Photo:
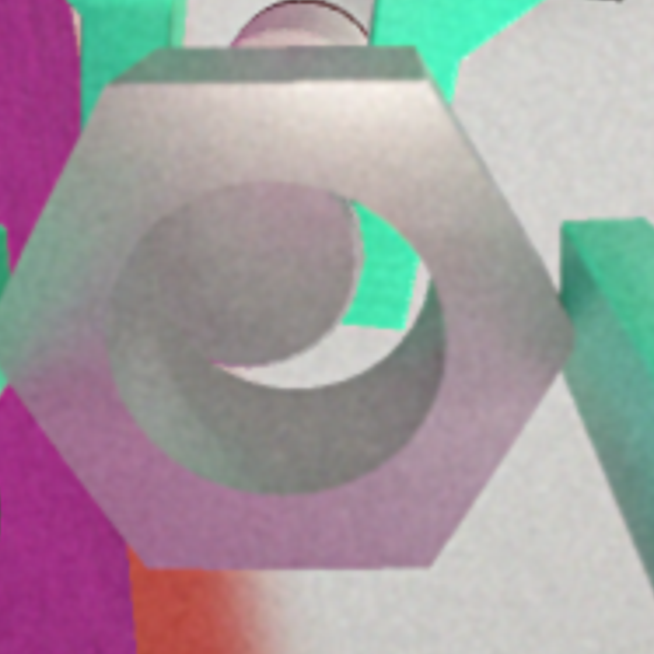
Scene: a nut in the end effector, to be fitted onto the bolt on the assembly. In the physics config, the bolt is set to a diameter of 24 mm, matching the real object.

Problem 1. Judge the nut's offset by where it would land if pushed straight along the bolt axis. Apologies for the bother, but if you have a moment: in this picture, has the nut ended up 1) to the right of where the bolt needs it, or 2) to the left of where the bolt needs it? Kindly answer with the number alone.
1
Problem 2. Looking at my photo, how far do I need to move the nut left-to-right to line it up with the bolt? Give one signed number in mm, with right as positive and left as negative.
-4.5 mm
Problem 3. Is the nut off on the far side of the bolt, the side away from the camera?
No
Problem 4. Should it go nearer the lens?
No
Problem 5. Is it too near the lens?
Yes
